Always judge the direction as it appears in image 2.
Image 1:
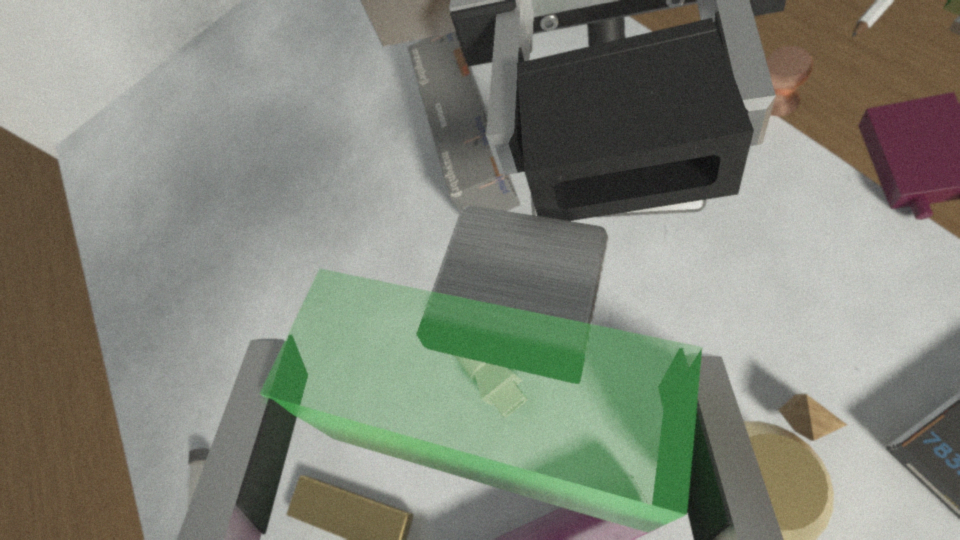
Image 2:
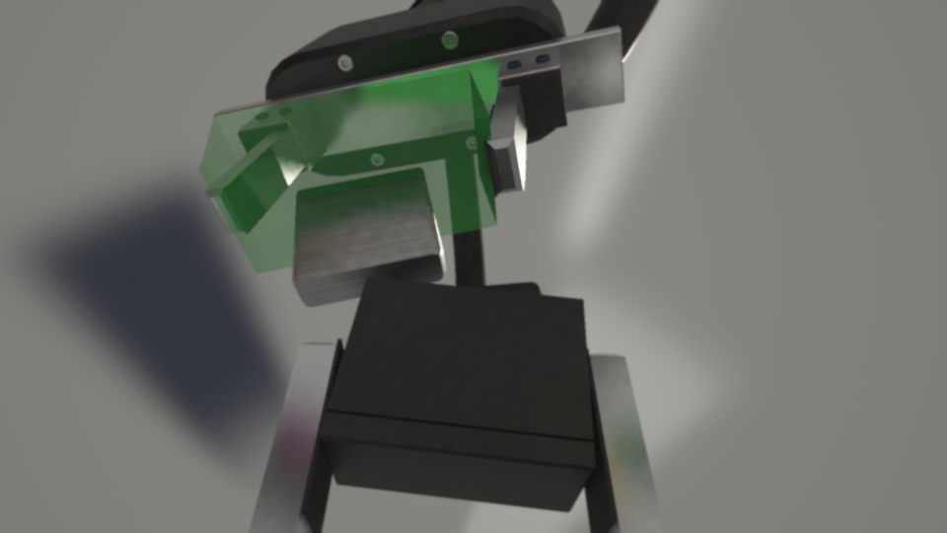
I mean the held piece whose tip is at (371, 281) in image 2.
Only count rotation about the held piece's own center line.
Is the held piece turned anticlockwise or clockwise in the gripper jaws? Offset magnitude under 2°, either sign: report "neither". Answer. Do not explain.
clockwise
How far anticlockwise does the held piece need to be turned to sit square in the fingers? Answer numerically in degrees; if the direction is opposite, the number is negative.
8.8
